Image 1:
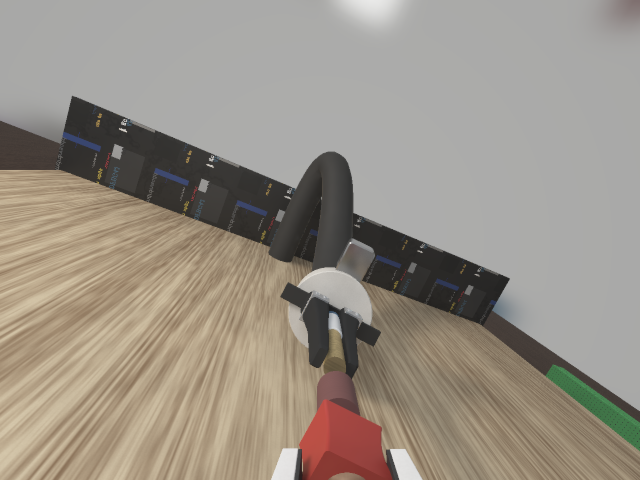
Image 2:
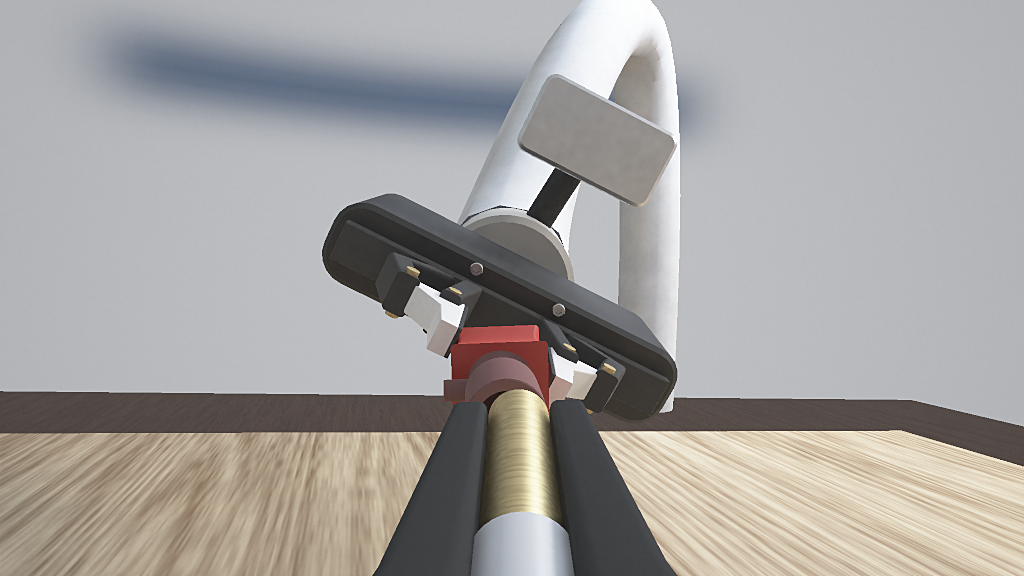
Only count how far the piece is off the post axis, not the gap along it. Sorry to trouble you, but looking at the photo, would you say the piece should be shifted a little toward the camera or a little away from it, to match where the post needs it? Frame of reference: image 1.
toward

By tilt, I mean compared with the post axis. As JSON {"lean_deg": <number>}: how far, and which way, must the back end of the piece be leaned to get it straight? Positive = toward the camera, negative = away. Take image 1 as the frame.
{"lean_deg": 6}

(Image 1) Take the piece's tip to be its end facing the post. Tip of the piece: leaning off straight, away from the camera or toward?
Toward

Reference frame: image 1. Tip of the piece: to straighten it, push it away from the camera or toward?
Away
